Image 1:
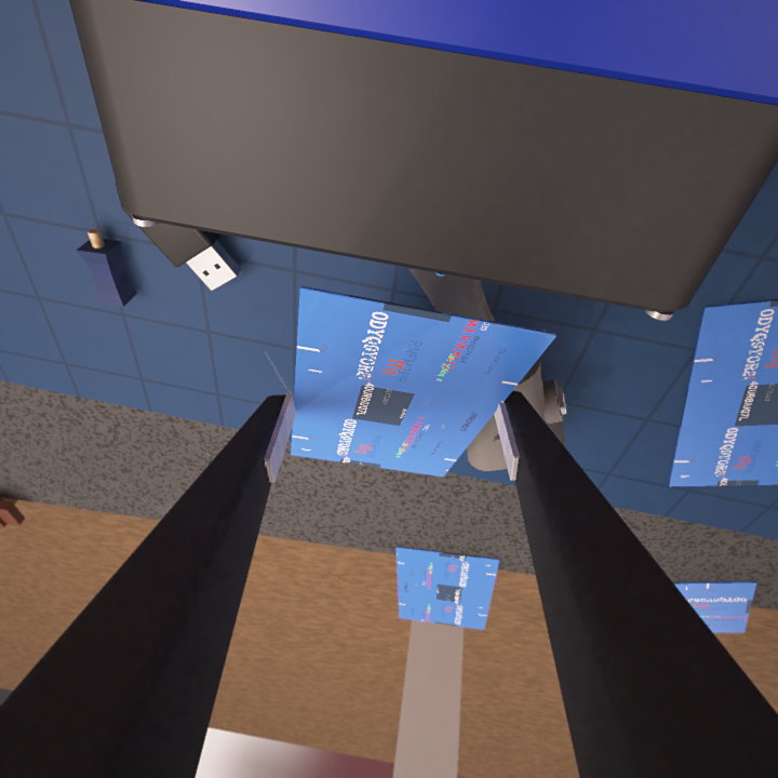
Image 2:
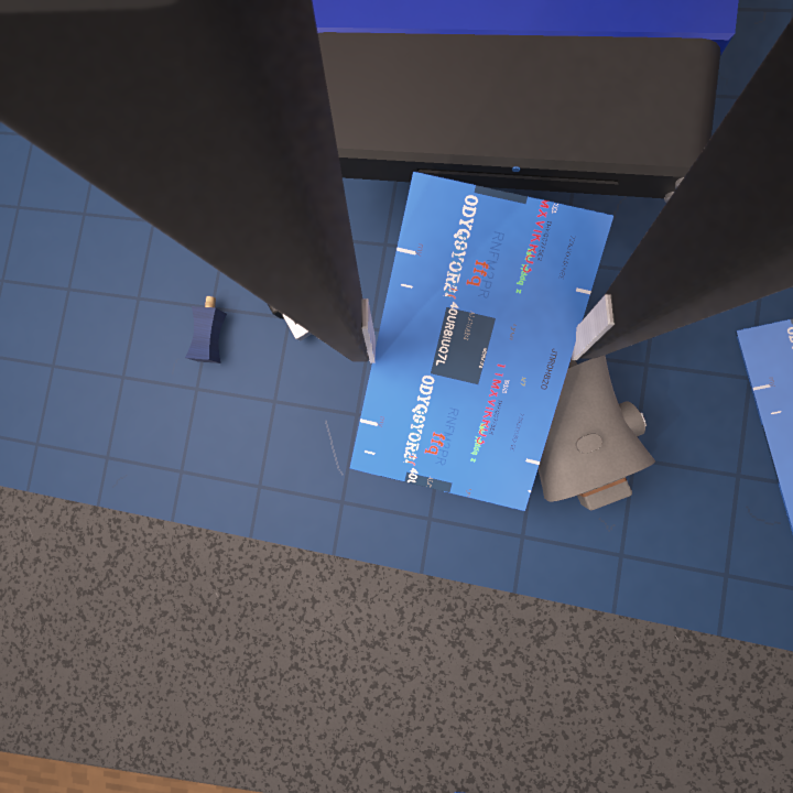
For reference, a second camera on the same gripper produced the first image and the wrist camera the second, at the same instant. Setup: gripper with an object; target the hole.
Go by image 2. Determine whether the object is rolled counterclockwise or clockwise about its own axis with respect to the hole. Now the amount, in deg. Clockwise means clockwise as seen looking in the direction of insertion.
Clockwise, 7°
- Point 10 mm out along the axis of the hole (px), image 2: (510, 210)
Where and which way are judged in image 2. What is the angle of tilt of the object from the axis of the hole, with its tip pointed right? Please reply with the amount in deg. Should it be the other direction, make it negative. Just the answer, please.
7
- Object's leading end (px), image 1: (432, 311)
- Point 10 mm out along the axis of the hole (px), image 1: (433, 303)
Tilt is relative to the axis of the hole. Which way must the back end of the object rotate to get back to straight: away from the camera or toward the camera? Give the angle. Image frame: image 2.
Toward the camera, 15°
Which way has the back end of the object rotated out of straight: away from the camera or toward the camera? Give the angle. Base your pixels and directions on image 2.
Away from the camera, 15°
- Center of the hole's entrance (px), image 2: (515, 176)
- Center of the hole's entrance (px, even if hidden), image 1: (442, 262)
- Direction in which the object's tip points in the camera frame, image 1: [0.19, -0.49, -0.85]
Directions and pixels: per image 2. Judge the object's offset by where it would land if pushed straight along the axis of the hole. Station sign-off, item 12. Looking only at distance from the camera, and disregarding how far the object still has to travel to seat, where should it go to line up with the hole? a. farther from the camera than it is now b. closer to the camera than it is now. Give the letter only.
a
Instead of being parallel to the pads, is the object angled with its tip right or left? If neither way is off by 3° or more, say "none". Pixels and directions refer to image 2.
Right
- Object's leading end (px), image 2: (512, 193)
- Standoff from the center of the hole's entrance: 0.0080 m
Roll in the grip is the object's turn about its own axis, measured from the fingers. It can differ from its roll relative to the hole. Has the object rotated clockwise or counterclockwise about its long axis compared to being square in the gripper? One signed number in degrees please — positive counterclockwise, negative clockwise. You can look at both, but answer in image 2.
4
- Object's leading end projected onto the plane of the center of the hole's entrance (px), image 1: (439, 277)
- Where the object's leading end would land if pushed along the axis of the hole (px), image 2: (516, 164)
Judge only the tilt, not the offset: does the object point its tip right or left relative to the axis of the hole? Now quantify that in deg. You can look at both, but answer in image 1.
Right, 7°
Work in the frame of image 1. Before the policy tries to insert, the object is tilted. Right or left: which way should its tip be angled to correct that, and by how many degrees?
Left, 7 degrees
